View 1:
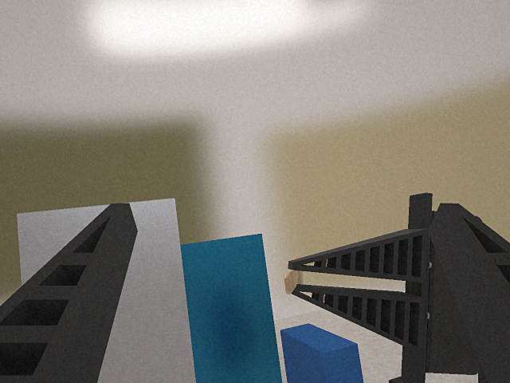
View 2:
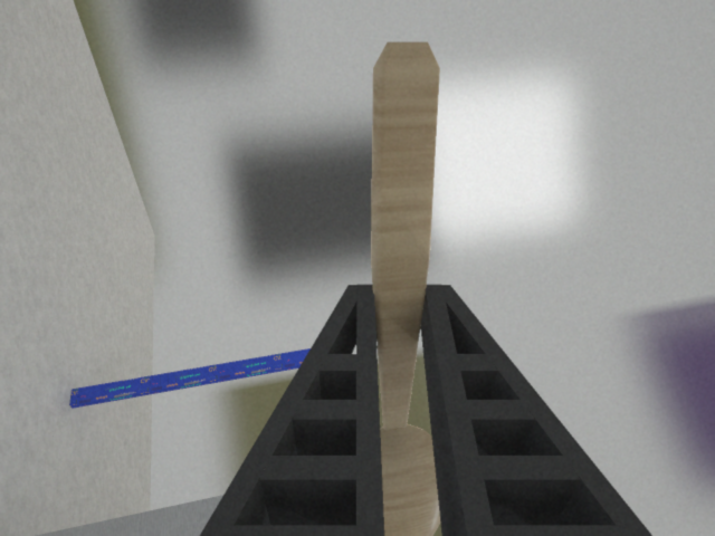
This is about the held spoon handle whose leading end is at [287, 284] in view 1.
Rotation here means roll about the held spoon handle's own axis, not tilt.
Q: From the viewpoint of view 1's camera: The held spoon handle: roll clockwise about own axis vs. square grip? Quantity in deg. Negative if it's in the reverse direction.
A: -13
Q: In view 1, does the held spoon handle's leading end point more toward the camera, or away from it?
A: Toward
